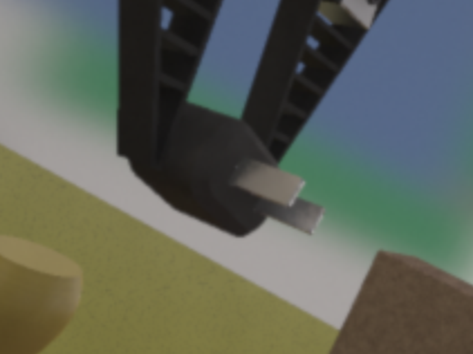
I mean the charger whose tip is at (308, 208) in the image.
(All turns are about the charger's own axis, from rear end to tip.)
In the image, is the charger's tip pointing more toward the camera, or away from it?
Toward
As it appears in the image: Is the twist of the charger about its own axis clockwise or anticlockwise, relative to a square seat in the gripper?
Clockwise
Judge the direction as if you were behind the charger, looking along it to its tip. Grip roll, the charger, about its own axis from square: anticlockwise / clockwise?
Anticlockwise
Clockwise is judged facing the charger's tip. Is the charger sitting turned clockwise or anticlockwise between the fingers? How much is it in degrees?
18 degrees clockwise
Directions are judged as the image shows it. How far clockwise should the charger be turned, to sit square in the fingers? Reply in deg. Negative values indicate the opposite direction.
-18
